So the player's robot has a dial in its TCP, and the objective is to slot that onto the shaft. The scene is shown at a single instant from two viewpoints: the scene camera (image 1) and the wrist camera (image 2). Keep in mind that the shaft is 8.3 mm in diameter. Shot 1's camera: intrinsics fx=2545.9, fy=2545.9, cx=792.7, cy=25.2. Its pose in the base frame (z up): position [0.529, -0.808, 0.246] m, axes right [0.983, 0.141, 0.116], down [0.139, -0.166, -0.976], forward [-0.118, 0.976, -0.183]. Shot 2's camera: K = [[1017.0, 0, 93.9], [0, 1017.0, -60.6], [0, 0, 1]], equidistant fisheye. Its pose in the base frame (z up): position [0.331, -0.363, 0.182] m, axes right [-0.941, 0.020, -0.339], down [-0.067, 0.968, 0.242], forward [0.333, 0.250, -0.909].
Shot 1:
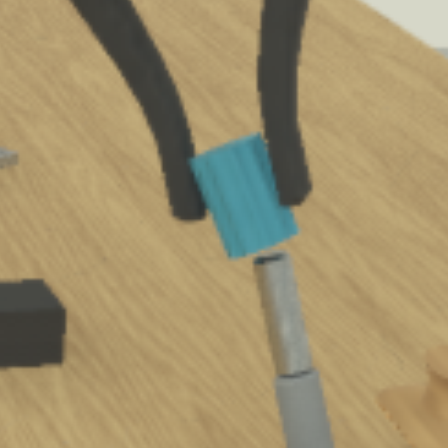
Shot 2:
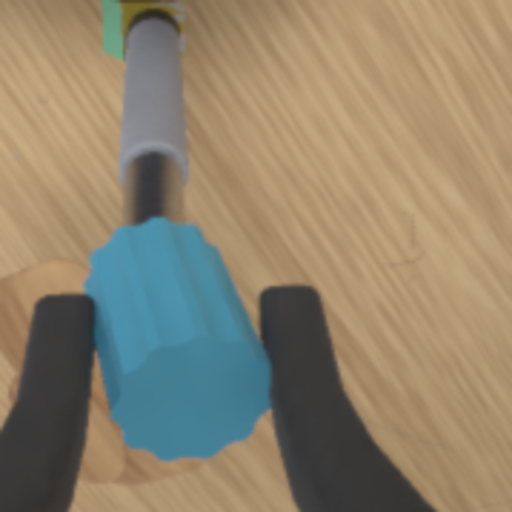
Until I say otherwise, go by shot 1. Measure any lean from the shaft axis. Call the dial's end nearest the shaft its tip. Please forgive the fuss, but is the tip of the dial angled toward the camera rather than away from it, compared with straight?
Yes
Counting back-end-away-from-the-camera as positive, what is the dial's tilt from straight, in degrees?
3 degrees
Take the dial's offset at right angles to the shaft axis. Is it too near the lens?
Yes
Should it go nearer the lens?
No
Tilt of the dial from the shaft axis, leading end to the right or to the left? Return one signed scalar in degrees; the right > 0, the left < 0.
10
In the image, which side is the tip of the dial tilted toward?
Right
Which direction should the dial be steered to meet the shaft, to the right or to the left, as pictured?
It should be steered to the right.
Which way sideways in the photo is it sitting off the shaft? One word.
left
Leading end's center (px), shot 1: (264, 244)
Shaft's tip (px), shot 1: (270, 253)
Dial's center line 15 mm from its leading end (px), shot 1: (238, 180)
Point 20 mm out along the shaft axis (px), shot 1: (251, 163)
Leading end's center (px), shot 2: (153, 277)
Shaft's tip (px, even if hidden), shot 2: (153, 280)
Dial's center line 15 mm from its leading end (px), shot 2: (178, 354)
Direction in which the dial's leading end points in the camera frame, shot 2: [-0.12, -0.24, 0.96]
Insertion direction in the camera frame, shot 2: [0.05, -0.25, 0.97]
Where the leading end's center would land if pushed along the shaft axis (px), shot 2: (153, 266)
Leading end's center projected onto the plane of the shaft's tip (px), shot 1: (266, 255)
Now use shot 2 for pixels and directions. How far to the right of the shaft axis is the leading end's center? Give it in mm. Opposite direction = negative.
0
